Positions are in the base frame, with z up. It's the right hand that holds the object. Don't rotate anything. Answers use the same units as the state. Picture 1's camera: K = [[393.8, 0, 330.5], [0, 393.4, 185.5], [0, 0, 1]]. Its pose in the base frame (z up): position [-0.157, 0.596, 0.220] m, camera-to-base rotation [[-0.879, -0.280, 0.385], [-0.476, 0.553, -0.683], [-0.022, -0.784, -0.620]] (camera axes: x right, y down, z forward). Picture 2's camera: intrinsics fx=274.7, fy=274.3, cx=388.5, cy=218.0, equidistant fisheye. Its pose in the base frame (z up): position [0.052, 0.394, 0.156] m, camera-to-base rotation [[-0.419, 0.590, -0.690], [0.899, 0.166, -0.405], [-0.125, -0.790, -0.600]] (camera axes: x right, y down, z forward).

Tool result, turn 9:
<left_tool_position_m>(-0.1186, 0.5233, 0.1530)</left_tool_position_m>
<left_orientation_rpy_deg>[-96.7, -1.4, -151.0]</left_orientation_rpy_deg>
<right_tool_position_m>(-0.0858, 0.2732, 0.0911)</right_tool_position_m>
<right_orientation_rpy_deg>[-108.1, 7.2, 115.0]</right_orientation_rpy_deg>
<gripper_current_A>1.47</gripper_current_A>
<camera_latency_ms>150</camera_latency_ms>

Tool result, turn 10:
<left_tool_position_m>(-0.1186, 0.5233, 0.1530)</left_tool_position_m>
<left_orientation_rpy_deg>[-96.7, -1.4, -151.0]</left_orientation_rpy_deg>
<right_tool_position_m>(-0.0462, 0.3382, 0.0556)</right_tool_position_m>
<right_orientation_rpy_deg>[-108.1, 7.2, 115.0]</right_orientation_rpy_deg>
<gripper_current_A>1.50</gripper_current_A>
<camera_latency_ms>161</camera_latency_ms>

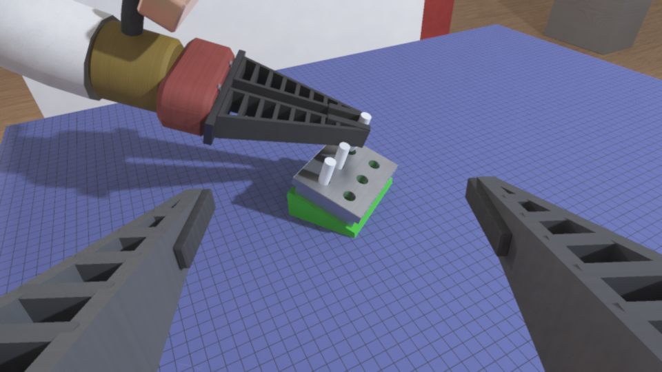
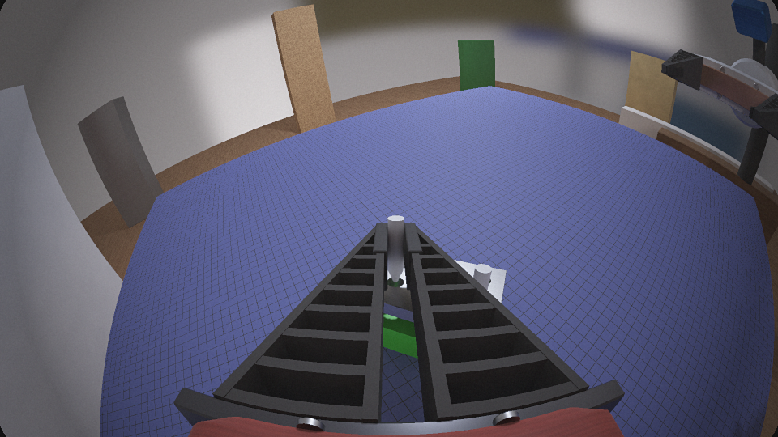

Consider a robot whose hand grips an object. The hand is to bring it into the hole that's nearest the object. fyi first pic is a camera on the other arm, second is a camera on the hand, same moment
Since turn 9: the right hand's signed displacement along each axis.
(0.0396, 0.0650, -0.0355)

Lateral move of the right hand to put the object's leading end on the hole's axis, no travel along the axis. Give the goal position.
(-0.0459, 0.3383, 0.0557)

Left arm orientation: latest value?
[-96.7, -1.4, -151.0]
